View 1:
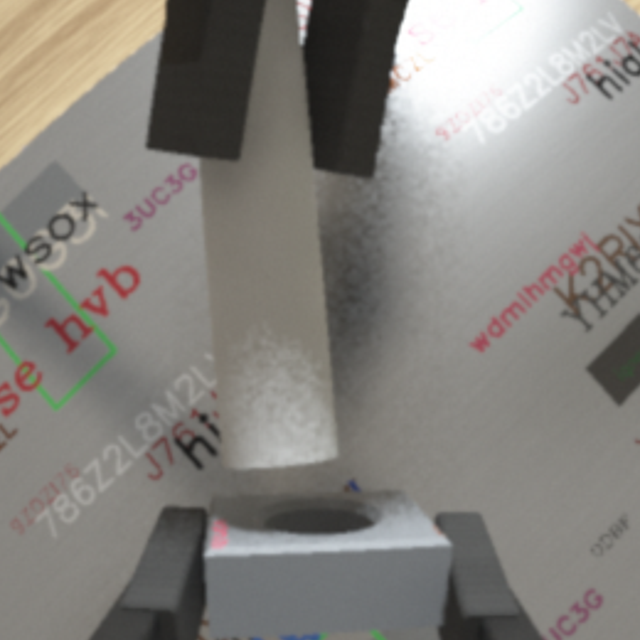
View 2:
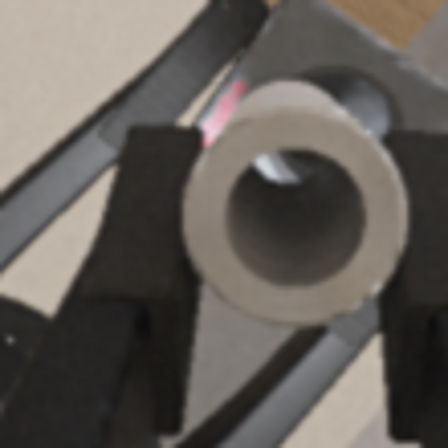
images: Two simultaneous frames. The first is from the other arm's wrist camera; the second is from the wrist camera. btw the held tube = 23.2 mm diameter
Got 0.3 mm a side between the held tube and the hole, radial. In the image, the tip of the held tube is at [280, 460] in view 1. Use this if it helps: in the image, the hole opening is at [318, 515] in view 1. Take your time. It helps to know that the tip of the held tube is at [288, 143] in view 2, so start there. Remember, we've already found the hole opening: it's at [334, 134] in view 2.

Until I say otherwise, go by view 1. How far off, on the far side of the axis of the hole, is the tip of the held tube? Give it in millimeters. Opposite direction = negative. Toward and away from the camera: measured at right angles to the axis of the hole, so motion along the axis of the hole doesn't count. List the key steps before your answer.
View 1: tip at [280, 460], hole at [318, 515]
View 2: tip at [288, 143], hole at [334, 134]
Let g be the gap along the axis, d the offset away from view 1's camera, and s the offset to the right in view 1
s ≈ -7.6 mm
In view 1 it looks 11.0 mm out along the axis: 0.96 g + 0.29 d + 0.01 s = 11.0
In view 2 it looks -8.7 mm across the axis (right is positive): 0.73 d + 0.68 s = -8.7
Solving: g = 13.0 mm, d = -4.8 mm
=> -4.8

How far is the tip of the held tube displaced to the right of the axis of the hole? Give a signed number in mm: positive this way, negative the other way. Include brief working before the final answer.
Tip at [280, 460], hole at [318, 515]
Gap along the axis ≈ 13.0 mm
Pushed straight in, it lands at [281, 522]
Its miss has a component of 36.4 px to the left
Scale that way ≈ 4.78 px/mm
Offset = 36.4 / 4.78 = 7.6 mm
=> -7.6

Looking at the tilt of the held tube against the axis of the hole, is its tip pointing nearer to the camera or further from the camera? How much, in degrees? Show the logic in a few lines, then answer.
If it were straight, the held tube would be seen about 78° from end-on
It's seen about 85° from end-on
Its back end leans 85 - 78 = 7° further from the camera, so its tip points nearer to the camera
=> 7° nearer

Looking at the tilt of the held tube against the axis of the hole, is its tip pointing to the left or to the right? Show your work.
Tip at [280, 460]
50 mm back along its center line: [259, 216]
If it were straight, that would be at [278, 209]
The difference has a component of 19.7 px to the left
At about 5.02 px/mm, that's 19.7 / 5.02 = 3.9 mm
Its back end leans asin(3.9 / 50) = 4° that way, so its tip points to the right
=> Right

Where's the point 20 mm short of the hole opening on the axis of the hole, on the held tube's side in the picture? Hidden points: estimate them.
[317, 422]

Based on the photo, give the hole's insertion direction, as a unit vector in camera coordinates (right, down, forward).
[0.00, 0.98, 0.21]

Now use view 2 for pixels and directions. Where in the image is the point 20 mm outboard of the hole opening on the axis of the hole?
[337, 157]

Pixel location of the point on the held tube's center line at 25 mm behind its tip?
[289, 154]

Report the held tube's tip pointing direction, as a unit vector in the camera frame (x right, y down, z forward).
[-0.01, 0.01, 1.00]

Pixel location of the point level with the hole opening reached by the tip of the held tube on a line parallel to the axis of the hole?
[288, 128]
